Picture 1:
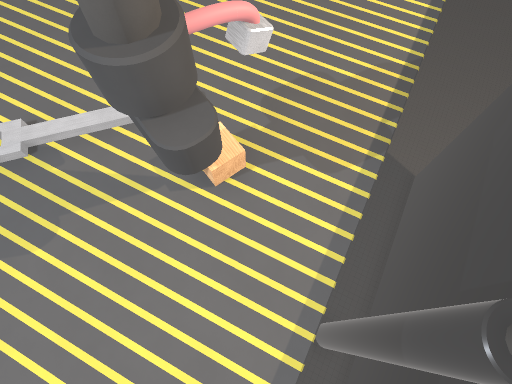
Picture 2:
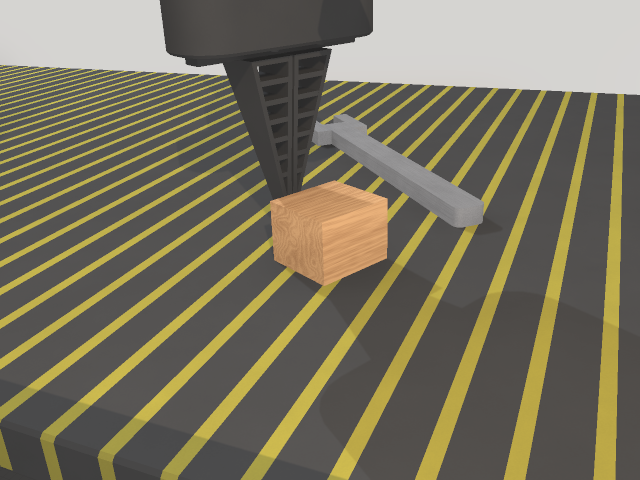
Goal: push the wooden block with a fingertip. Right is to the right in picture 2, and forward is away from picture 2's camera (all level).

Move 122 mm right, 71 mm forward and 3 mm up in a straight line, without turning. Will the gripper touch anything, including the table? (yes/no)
no
